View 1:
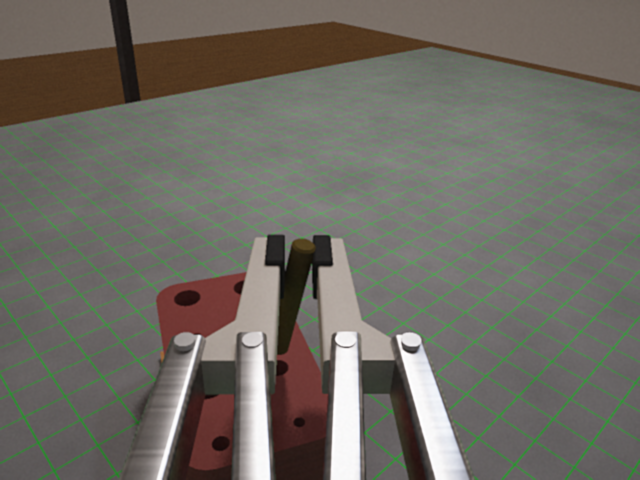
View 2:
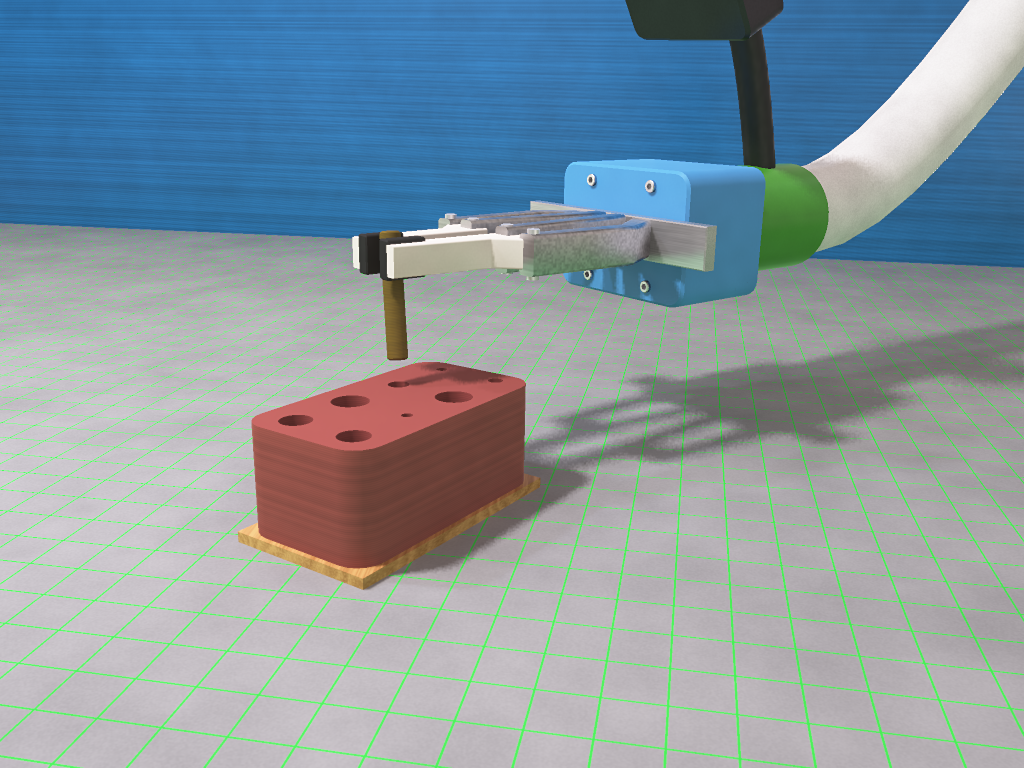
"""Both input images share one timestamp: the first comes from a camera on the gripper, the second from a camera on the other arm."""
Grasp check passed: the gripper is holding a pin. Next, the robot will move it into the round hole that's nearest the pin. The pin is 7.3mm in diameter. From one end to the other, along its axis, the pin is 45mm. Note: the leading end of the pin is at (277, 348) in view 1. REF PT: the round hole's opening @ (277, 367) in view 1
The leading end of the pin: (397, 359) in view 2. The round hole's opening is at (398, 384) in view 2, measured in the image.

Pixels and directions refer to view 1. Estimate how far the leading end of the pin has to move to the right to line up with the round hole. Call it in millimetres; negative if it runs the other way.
0.0

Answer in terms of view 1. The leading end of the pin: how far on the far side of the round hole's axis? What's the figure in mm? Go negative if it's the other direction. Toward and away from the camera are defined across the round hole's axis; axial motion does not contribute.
0.1

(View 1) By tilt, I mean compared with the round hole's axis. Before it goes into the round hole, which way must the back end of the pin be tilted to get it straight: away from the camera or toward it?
The back end must be tilted 4° away from the camera.

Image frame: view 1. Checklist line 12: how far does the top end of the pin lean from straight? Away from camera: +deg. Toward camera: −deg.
-4°

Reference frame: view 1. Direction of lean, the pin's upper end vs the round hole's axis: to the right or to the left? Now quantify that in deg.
right, 10 deg

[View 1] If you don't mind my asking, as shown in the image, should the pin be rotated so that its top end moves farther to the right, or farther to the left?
Its top end should move 10° farther to the left.

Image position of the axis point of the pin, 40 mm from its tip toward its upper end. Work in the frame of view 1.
(301, 256)

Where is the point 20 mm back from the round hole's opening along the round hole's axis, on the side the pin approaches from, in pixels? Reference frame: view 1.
(277, 323)

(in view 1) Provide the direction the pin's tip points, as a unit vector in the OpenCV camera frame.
[-0.23, 0.81, 0.55]

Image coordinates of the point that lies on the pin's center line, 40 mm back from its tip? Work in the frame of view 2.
(390, 244)

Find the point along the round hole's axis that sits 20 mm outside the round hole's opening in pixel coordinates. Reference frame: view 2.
(397, 329)

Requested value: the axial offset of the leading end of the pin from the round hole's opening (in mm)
9.0 mm

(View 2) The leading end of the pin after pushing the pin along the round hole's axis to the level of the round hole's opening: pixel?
(398, 384)

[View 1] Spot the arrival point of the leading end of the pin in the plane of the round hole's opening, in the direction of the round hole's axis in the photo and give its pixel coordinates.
(277, 367)
